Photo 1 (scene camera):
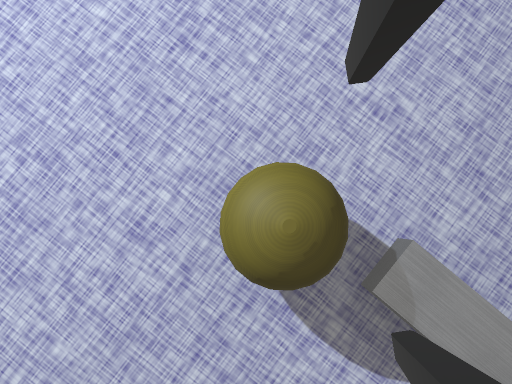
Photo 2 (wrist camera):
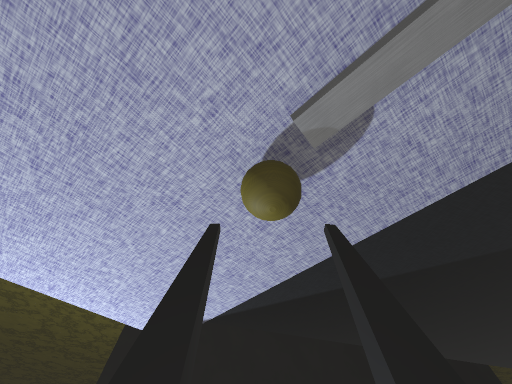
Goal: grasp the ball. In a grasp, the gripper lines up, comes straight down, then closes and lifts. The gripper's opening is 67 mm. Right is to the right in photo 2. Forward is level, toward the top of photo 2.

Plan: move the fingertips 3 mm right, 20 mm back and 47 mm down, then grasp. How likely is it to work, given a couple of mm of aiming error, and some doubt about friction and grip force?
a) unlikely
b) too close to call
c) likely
a

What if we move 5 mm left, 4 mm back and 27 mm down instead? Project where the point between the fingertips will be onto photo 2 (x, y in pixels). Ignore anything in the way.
[263, 205]

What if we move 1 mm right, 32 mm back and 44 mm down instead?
[269, 219]

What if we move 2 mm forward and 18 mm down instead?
[270, 206]

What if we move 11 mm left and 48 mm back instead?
[255, 272]

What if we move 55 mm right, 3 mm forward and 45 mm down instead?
[337, 185]

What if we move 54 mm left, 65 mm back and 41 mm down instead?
[211, 245]

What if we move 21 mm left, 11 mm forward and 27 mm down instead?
[241, 189]

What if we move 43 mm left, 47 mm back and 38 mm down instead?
[220, 235]
